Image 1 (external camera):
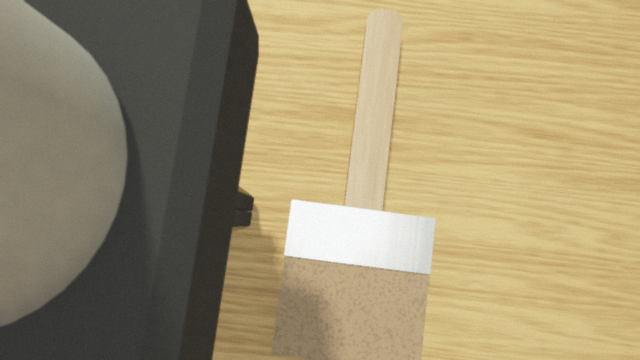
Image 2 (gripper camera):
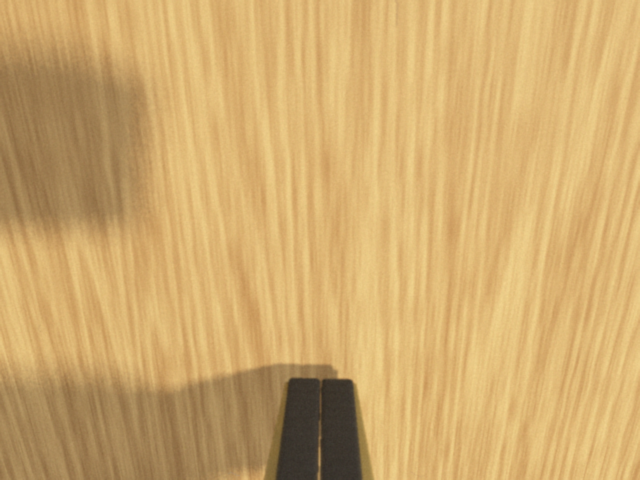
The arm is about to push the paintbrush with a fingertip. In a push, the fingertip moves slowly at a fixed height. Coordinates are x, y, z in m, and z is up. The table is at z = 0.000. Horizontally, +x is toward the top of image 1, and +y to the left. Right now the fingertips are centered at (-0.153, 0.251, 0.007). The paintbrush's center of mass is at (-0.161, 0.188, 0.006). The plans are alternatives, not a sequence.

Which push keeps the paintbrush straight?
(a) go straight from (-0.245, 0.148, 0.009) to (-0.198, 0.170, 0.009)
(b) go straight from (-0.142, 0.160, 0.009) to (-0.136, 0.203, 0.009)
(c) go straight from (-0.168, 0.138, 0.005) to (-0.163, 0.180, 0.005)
(c)

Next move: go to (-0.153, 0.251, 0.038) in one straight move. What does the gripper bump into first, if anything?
Nothing

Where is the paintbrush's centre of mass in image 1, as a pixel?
(360, 224)

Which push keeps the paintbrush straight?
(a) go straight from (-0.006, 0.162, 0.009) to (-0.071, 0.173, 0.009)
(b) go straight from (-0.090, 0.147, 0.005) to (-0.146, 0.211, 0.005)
(a)

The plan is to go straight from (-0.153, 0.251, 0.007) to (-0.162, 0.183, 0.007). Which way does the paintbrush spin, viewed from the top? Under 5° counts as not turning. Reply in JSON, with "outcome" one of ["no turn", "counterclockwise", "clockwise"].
{"outcome": "no turn"}

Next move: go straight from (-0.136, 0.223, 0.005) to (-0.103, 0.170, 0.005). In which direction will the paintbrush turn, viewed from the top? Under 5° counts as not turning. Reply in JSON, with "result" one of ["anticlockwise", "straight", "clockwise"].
{"result": "clockwise"}

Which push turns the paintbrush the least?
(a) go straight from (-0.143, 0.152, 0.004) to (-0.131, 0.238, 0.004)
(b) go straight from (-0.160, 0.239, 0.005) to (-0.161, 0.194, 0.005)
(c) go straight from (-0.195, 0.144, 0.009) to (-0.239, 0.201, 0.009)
(b)

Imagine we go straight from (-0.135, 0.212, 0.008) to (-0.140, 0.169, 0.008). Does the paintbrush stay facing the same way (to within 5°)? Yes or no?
No

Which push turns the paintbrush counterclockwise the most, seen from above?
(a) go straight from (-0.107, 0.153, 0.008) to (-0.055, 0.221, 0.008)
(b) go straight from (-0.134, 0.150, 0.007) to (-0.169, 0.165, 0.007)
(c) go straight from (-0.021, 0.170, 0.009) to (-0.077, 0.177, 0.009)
(a)

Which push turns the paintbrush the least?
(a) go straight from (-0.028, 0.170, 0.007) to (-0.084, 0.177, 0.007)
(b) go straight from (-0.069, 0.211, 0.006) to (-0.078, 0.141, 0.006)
(a)
